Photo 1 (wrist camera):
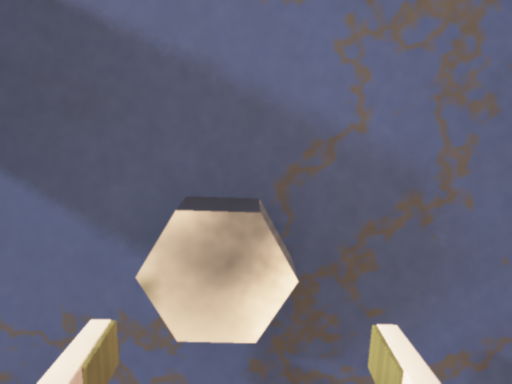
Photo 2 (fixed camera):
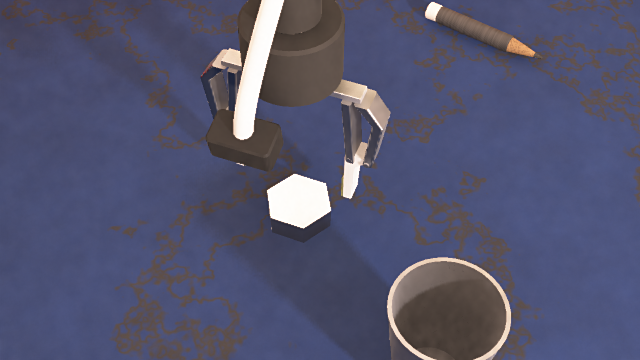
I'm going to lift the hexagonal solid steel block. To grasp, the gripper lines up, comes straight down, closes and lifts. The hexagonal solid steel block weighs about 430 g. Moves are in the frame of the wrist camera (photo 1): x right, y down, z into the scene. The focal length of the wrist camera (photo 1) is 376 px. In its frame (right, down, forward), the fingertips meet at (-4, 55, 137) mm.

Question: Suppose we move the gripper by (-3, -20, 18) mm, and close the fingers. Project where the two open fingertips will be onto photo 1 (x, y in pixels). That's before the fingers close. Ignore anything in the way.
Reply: (125, 276) and (348, 281)

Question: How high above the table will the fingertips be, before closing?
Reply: 10 mm

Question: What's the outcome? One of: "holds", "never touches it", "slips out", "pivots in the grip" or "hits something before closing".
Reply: holds
